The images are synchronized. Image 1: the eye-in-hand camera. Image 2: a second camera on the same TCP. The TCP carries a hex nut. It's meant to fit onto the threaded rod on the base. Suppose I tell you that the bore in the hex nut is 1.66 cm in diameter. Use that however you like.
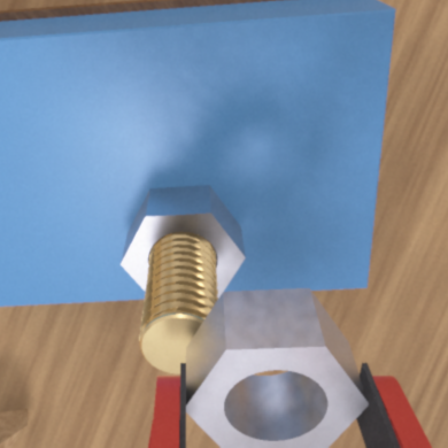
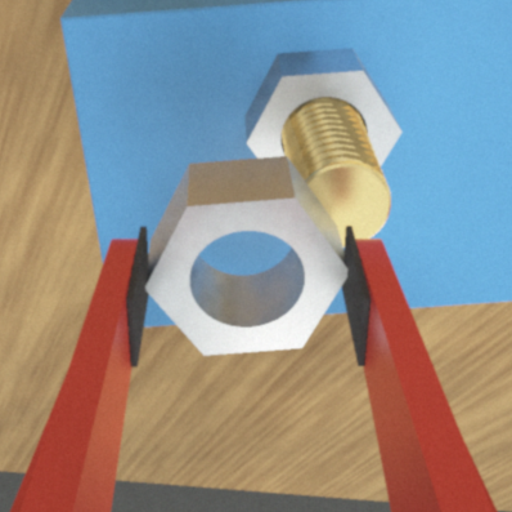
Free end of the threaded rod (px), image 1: x=179, y=346
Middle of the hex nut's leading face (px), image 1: x=266, y=343
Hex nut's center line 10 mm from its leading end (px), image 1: x=272, y=388
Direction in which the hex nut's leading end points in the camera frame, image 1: [0.03, -0.45, 0.89]
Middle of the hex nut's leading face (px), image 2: x=243, y=231
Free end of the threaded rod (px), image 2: x=343, y=207
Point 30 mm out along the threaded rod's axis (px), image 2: x=376, y=324
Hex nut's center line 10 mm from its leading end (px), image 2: x=246, y=266
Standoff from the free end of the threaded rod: 2 mm
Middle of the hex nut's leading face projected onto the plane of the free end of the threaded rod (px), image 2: x=243, y=224
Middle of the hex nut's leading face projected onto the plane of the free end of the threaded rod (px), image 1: x=265, y=335

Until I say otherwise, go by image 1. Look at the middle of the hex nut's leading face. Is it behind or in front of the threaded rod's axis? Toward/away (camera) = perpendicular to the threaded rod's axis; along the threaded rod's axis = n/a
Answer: In front
